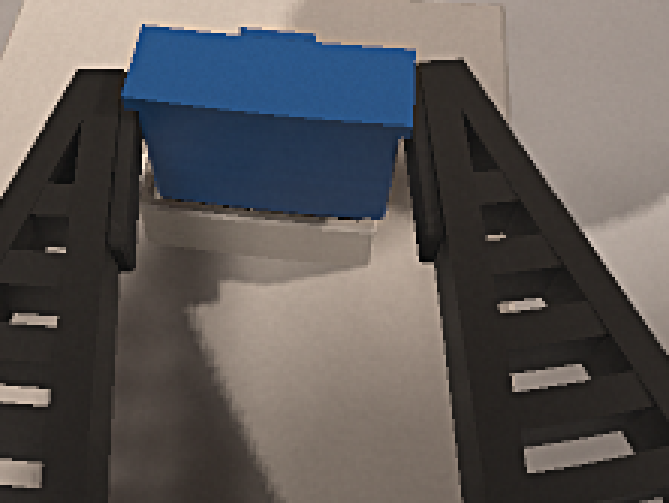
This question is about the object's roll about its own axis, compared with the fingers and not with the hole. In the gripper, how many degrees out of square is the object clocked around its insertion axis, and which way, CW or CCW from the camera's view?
9° CW

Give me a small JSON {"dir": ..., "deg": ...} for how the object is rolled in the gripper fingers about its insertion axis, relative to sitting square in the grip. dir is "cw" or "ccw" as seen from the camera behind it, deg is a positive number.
{"dir": "cw", "deg": 9}

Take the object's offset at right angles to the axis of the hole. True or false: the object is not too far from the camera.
True

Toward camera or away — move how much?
2.7 mm away from the camera.

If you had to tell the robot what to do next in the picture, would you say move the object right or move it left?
I'd say move it left.

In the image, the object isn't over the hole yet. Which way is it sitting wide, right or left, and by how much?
Right, 1.5 mm
